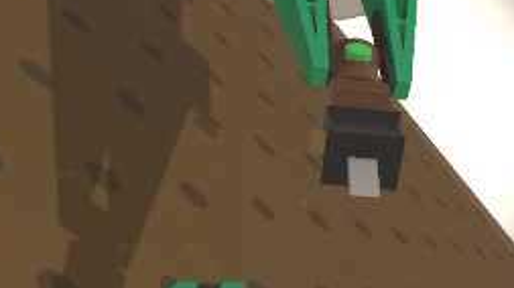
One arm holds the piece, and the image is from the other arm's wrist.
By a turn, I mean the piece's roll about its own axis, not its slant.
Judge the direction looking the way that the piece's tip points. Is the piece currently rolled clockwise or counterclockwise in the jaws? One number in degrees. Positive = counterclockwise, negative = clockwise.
-5.8
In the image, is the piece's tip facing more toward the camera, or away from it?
toward
